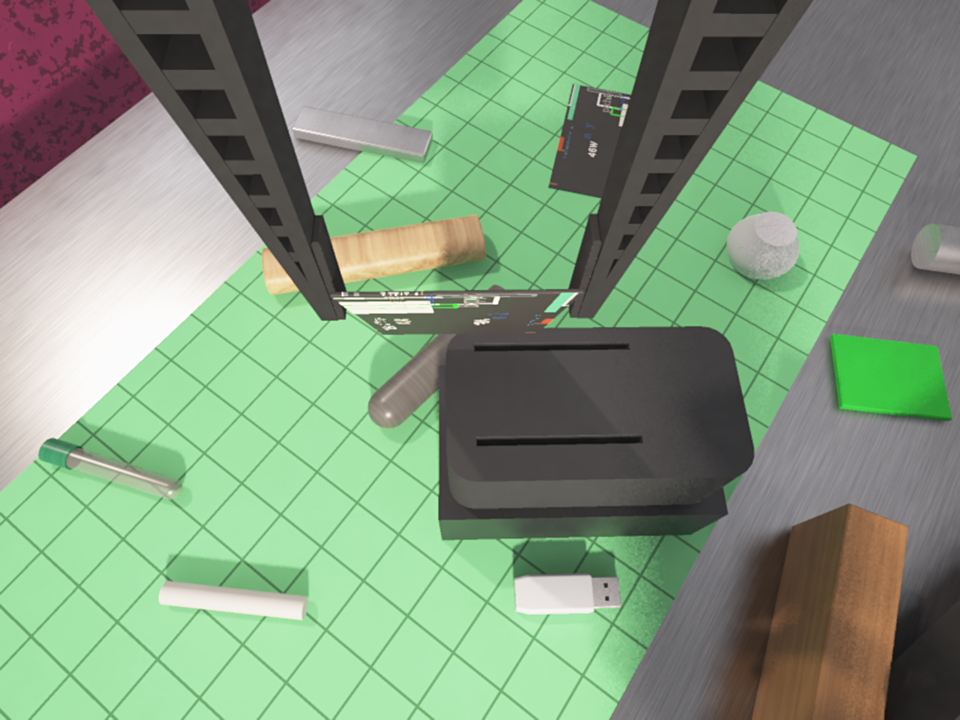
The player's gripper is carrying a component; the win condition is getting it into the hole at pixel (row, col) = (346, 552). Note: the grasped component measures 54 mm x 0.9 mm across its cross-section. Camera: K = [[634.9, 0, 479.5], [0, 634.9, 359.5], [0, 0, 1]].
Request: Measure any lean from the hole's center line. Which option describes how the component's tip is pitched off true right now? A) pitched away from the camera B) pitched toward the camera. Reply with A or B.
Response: A

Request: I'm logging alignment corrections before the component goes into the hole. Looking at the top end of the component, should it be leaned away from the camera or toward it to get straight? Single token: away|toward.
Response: away

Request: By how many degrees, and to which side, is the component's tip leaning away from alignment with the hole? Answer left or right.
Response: 3 degrees, left

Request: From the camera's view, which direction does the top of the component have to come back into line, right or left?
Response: Left

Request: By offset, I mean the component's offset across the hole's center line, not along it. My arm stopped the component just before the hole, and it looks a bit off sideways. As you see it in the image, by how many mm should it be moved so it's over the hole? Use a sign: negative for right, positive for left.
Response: -33 mm

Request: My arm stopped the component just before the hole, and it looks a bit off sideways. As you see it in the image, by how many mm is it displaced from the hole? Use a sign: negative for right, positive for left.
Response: +33 mm

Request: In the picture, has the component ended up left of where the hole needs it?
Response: Yes
